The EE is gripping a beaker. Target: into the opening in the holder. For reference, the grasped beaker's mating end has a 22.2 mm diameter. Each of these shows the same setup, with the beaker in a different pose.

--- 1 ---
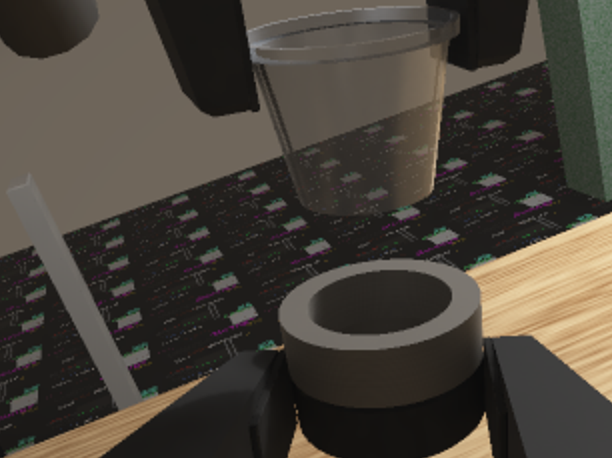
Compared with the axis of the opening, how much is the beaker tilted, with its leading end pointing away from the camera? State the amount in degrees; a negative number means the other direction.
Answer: 0
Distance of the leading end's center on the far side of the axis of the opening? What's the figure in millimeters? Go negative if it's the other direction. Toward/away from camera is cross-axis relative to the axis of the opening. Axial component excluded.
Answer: 0.0
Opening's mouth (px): [379, 300]
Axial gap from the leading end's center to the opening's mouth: 19.9 mm

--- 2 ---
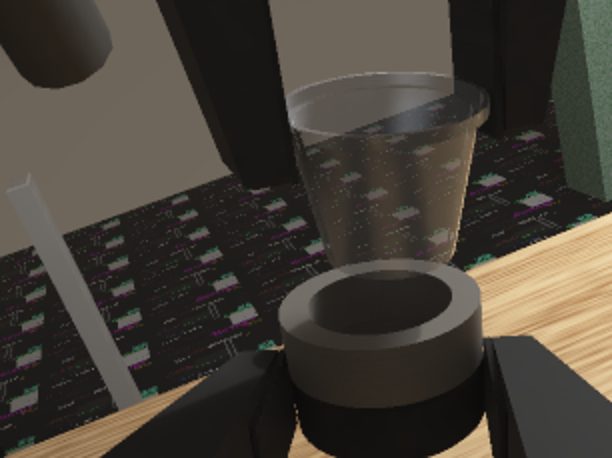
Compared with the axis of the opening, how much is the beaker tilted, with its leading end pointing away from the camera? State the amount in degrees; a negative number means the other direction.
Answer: 4
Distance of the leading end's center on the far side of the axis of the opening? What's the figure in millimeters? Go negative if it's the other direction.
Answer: 1.1
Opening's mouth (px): [379, 300]
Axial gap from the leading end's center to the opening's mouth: 8.8 mm

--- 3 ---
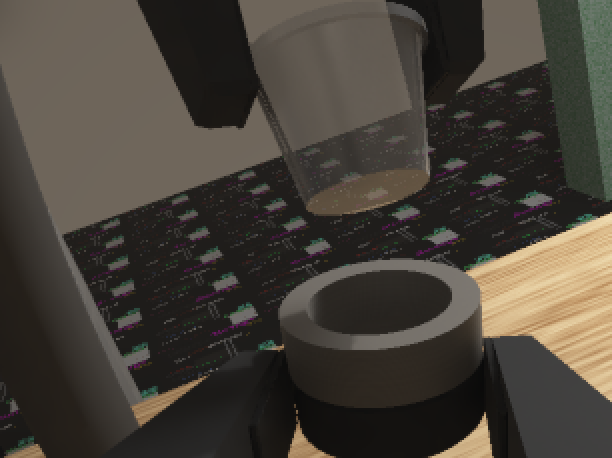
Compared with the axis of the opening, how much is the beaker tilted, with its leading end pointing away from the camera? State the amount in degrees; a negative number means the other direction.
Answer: -34
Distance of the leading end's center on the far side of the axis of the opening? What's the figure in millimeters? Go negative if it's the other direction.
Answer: 7.4
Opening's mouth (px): [379, 300]
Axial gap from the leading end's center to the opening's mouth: 17.1 mm

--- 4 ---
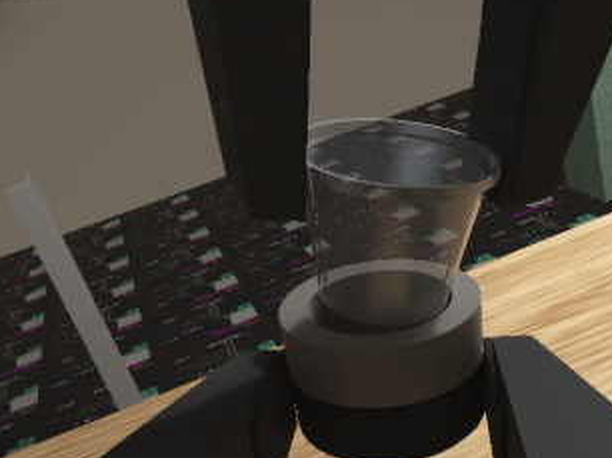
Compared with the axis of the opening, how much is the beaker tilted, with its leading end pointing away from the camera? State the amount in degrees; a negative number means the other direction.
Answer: 2
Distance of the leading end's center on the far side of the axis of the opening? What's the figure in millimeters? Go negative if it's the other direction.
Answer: -2.3
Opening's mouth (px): [379, 300]
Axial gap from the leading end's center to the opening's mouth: 2.2 mm

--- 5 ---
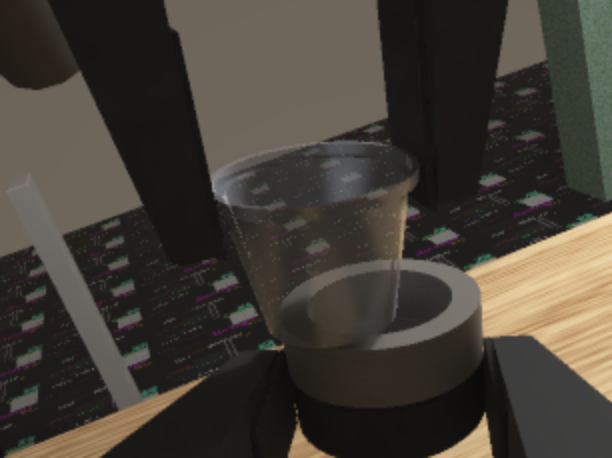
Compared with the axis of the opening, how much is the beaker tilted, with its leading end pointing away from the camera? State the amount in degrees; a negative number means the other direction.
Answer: 0
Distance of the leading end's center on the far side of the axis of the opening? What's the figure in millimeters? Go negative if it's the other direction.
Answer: -4.6
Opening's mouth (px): [379, 300]
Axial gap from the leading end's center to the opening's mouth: 0.3 mm

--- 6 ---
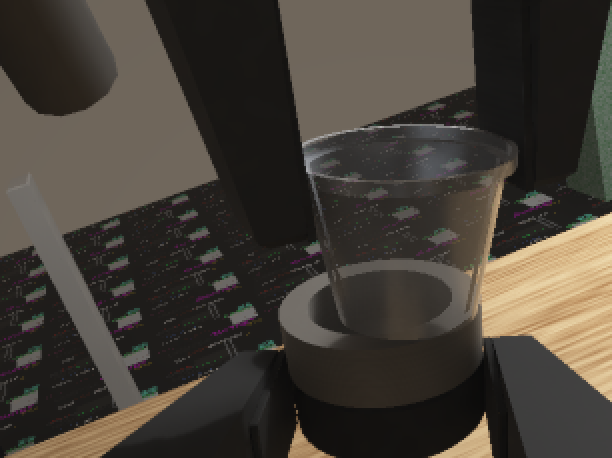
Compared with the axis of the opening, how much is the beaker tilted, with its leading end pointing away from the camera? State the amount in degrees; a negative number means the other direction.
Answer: -2
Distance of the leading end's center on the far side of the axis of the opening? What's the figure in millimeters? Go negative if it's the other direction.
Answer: -14.0
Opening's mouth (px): [379, 300]
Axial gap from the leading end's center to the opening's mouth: 4.4 mm

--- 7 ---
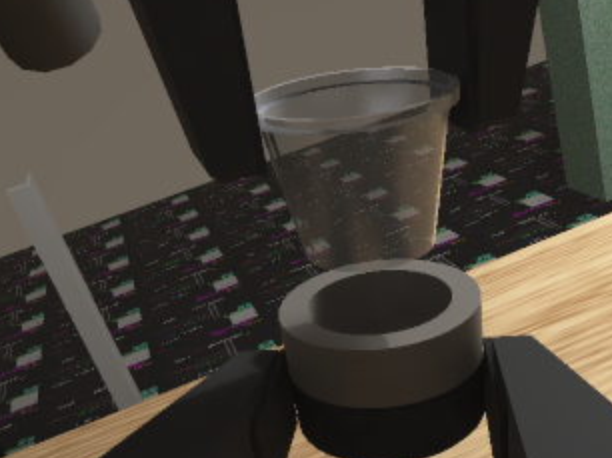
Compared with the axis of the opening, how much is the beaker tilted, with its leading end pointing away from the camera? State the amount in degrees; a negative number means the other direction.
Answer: 0
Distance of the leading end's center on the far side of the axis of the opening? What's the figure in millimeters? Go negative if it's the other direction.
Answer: -0.2
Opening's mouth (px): [379, 300]
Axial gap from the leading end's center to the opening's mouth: 10.6 mm

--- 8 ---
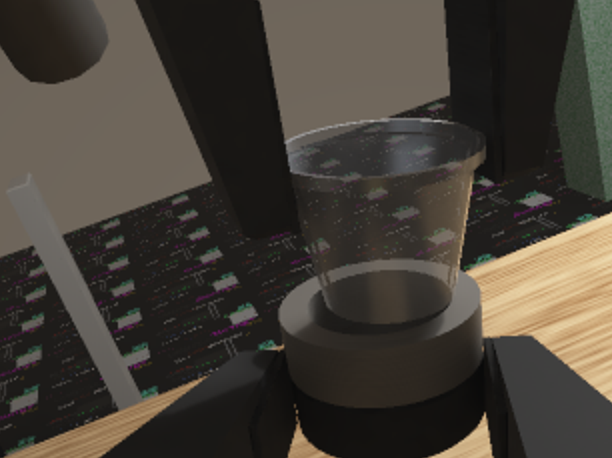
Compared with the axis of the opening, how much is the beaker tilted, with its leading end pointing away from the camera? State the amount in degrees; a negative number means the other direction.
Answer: -1
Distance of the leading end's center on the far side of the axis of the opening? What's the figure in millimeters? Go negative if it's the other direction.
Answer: -4.5
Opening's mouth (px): [379, 300]
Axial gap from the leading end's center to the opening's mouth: 3.0 mm
